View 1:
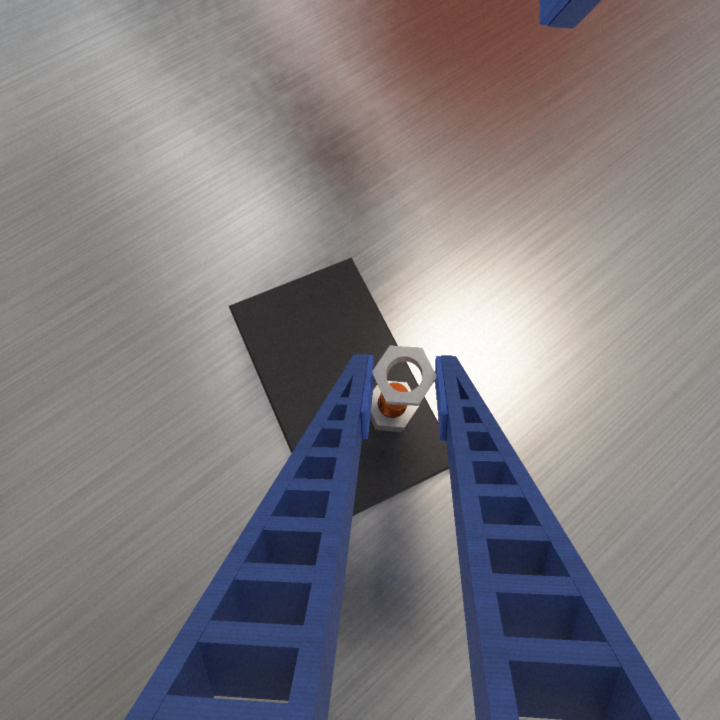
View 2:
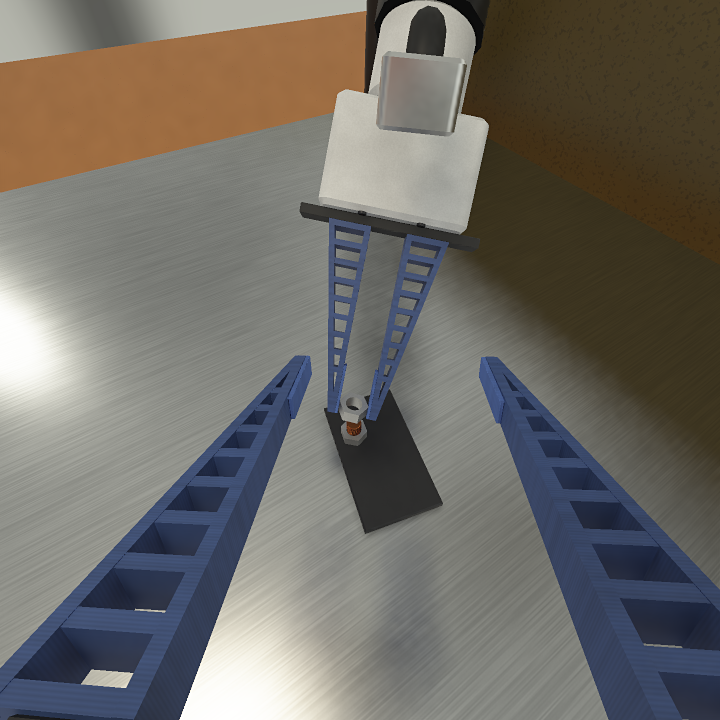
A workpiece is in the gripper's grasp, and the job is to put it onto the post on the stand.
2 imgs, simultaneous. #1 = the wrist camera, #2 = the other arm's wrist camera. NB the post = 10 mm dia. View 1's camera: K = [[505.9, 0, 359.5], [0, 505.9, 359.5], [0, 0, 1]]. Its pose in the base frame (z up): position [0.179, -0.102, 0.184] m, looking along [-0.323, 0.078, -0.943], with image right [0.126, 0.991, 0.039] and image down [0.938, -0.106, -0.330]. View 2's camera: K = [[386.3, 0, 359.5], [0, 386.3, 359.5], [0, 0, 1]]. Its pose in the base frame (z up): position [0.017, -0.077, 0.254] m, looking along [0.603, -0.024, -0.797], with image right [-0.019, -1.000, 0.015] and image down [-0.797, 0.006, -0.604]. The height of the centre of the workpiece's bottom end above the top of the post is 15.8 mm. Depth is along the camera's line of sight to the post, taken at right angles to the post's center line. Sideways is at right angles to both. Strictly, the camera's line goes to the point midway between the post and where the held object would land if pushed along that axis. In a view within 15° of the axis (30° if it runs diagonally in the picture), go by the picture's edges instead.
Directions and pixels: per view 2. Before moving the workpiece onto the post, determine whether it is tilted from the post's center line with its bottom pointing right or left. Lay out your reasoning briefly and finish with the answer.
Bottom at [352, 412]
10 mm back along its center line: [354, 402]
If it were straight, that would be at [352, 403]
The difference has a component of 2.3 px right
At about 1.64 px/mm, that's 2.3 / 1.64 = 1.4 mm
Its top leans asin(1.4 / 10) = 8° that way, so its bottom points left
Answer: left

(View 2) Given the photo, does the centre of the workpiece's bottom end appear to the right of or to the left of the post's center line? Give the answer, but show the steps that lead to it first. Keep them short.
Bottom at [352, 412], post at [353, 422]
Gap along the axis ≈ 15.8 mm
Pushed straight on, it lands at [352, 423]
Its miss has a component of 1.8 px left
Scale that way ≈ 1.51 px/mm
Offset = 1.8 / 1.51 = 1.2 mm
Answer: left

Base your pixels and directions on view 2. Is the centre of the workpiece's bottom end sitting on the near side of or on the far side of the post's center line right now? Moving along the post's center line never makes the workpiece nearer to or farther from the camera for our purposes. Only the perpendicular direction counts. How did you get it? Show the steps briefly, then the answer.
View 2: bottom at [352, 412], post at [353, 422]
View 1: bottom at [404, 378], post at [395, 396]
Let g be the gap along the axis, d the offset away from view 2's camera, and s the offset to the right in view 2
s ≈ -1.2 mm
In view 2 it looks 6.4 mm out along the axis: 0.47 g + 0.88 d = 6.4
In view 1 it looks 6.0 mm out along the axis: 0.28 g - 0.84 d - 0.46 s = 6.0
Solving: g = 15.9 mm, d = -1.2 mm
Answer: near side
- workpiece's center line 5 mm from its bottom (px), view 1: [404, 375]
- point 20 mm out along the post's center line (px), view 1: [402, 378]
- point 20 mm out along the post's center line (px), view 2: [354, 407]
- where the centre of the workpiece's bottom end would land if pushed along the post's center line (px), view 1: [398, 392]
